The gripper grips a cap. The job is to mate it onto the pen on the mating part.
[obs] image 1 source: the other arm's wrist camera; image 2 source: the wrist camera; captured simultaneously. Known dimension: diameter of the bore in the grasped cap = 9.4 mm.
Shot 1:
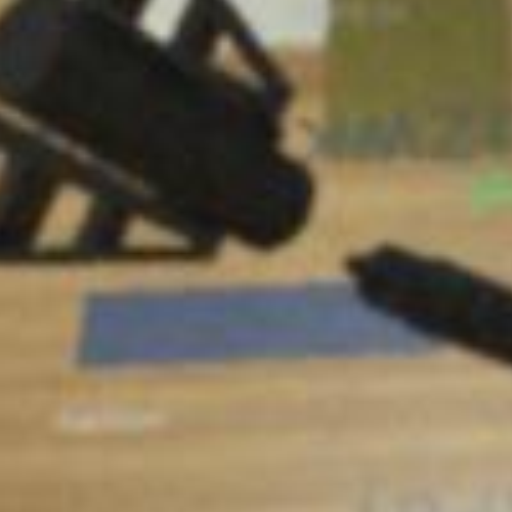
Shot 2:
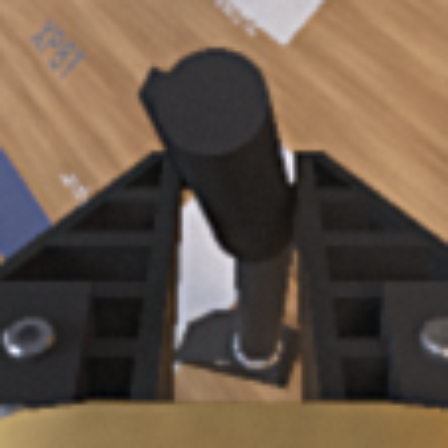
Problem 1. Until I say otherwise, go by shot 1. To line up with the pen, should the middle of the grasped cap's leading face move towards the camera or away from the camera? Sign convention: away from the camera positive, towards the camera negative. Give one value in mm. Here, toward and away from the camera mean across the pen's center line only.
-7.0
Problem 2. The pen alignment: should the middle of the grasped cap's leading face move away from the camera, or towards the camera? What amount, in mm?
towards, 7.0 mm
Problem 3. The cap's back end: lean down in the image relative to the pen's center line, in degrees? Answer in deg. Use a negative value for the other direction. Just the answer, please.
-6.6
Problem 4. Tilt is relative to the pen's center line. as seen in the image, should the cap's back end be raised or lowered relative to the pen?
it should be lowered.
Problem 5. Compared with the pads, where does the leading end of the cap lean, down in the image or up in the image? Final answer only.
down
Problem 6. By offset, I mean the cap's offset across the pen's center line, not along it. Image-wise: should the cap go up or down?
Down
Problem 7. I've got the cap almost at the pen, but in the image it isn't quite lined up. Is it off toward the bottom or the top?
top
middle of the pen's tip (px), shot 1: [351, 264]
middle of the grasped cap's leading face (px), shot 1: [277, 206]
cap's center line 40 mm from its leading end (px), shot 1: [27, 50]
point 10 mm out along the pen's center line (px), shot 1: [294, 241]
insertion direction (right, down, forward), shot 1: [0.59, 0.25, 0.77]
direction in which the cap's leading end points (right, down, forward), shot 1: [0.53, 0.35, 0.77]
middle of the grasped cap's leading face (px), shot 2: [254, 219]
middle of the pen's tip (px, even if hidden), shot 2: [269, 185]
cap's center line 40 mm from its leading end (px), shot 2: [213, 104]
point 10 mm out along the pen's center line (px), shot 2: [270, 160]
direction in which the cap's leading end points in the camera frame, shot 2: [0.12, 0.50, 0.86]
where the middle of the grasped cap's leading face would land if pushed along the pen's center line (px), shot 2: [253, 236]
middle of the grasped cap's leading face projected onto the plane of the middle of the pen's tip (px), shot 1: [320, 224]
